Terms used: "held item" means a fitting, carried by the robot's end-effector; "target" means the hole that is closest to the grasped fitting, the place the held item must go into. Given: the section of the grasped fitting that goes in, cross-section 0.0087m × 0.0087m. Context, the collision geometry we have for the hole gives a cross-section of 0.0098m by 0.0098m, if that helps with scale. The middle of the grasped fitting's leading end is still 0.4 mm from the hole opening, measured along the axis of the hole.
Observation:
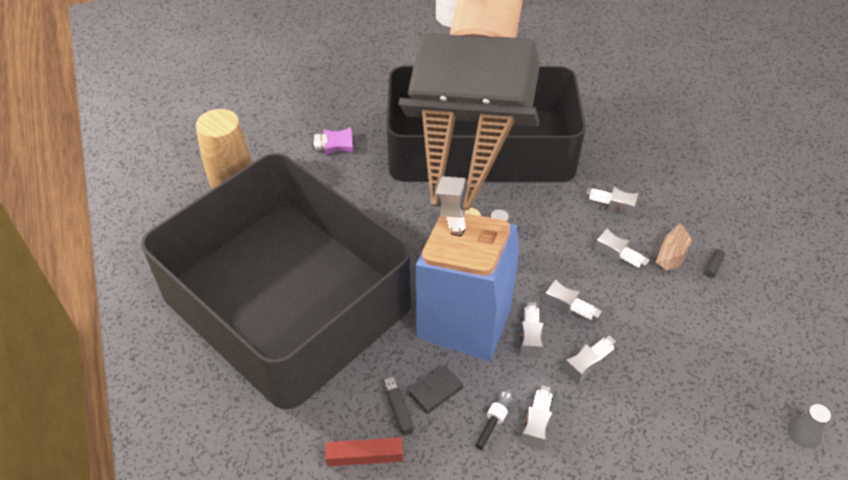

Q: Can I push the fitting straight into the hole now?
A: No. Turn the fitting 6.4° clockwise, as seen from its rear end. Then slide it straight in.

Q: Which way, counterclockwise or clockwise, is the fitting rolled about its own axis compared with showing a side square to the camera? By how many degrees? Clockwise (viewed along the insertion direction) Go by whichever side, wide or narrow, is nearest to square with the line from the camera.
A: Unclear from this view: somewhere between 34.0° clockwise and 4.0° clockwise. I'd look again from closer, or from another side.

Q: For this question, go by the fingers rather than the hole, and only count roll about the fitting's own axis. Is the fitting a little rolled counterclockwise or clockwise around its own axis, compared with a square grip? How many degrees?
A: Unclear from this view: probably between 6.0° clockwise and 24.0° counterclockwise. I'd look again from closer, or from another side.
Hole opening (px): [457, 231]
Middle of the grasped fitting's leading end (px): [457, 231]
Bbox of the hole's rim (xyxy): [450, 226, 465, 236]
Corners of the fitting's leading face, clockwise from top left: [454, 226], [464, 227], [461, 235], [451, 234]
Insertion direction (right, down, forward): [0.14, 0.68, 0.72]
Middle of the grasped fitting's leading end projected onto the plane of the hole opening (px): [457, 231]
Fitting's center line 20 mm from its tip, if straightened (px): [455, 213]
